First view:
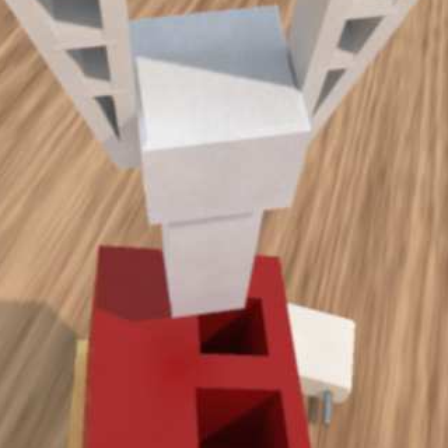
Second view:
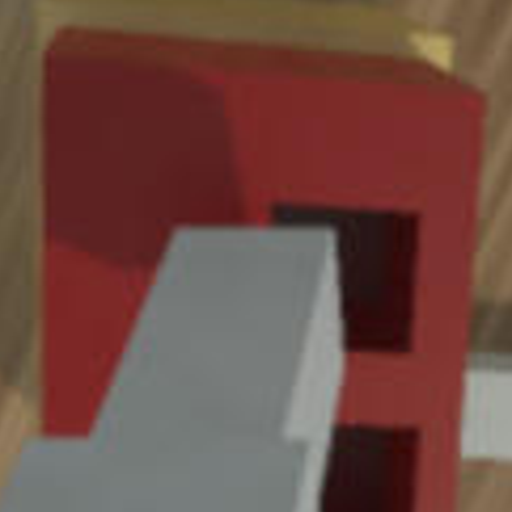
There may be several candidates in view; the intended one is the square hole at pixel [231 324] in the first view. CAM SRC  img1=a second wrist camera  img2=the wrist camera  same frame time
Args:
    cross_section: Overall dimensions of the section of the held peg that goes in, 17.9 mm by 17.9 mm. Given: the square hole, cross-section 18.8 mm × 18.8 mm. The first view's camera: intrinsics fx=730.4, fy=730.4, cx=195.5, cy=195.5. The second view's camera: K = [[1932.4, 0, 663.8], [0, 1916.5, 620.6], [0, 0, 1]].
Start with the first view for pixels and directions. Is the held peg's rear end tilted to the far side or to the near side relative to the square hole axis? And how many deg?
16 degrees to the near side
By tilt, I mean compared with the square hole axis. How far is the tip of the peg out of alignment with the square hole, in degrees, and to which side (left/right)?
4 degrees, right
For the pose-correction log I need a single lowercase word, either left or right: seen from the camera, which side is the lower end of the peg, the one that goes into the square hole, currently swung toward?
right
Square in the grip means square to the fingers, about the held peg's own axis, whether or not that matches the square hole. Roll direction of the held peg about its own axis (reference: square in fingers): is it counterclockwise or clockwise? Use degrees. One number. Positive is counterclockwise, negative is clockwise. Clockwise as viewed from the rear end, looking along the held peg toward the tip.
0
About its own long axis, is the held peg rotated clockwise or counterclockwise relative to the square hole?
counterclockwise
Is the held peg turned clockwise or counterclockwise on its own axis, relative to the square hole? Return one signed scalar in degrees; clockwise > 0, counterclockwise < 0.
-7
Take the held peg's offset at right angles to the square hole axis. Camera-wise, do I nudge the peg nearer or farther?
farther
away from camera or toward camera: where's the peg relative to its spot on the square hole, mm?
toward camera, 3.3 mm
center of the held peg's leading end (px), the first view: (203, 279)
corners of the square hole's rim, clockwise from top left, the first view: (196, 294), (261, 298), (269, 356), (199, 353)
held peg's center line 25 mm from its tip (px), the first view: (205, 235)
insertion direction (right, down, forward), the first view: [-0.16, 0.68, 0.72]
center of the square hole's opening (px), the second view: (343, 280)
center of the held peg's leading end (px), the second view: (261, 299)
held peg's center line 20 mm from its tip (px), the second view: (239, 374)
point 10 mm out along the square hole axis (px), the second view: (350, 294)
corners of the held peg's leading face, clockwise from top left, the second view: (176, 228), (333, 229), (343, 367), (193, 367)
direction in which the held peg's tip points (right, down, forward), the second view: [-0.05, -0.55, 0.83]
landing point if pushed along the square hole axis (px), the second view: (253, 270)
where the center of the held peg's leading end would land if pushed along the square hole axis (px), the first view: (190, 321)
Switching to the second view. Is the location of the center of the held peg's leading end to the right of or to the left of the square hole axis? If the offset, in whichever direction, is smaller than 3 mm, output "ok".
left
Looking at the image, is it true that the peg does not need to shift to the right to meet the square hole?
No
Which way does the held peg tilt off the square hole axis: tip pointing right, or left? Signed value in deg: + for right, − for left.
11
